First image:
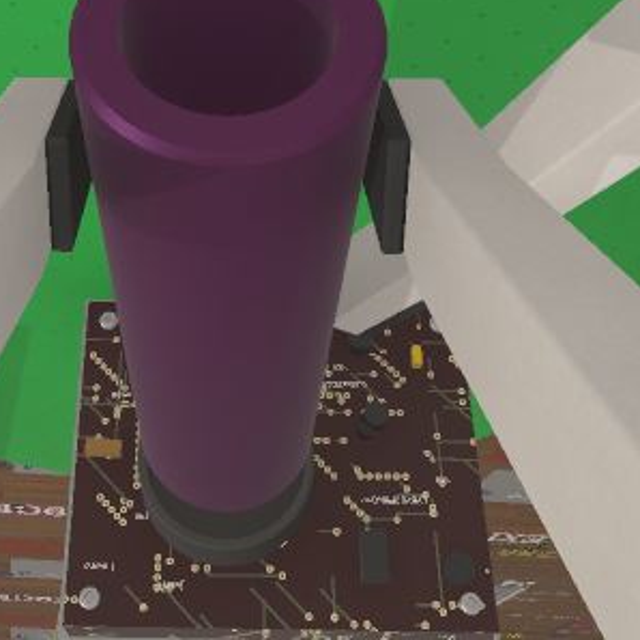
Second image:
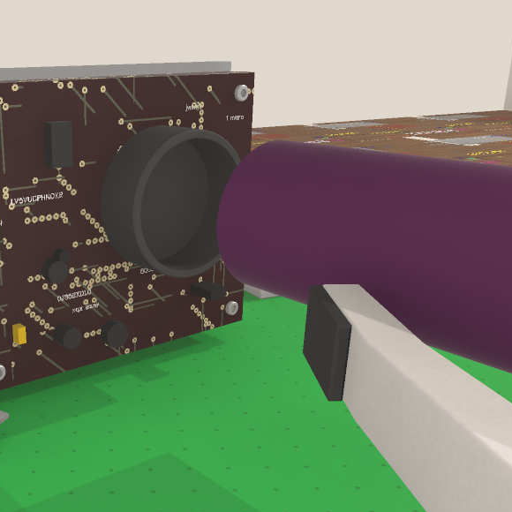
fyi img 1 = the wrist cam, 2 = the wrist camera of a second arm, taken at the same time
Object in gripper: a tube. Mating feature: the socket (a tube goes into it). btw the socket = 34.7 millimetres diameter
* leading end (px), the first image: [225, 423]
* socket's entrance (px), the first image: [225, 456]
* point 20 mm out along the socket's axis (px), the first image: [225, 425]
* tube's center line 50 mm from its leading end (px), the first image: [226, 315]
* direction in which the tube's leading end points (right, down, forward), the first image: [0.02, 0.57, 0.82]
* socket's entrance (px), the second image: [193, 206]
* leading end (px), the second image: [271, 215]
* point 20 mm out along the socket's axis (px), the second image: [248, 219]
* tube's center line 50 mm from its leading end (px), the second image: [480, 262]
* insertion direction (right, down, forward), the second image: [-0.57, -0.28, 0.78]
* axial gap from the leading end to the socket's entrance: 27.0 mm
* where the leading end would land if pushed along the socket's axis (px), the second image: [193, 197]
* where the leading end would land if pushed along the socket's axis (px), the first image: [225, 466]

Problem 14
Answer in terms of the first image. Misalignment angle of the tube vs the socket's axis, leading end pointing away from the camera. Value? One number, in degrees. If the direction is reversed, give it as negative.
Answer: 0

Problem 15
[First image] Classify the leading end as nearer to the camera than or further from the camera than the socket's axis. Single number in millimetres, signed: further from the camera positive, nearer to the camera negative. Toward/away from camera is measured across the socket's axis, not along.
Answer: -2.2

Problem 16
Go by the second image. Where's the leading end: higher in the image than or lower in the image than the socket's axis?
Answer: higher
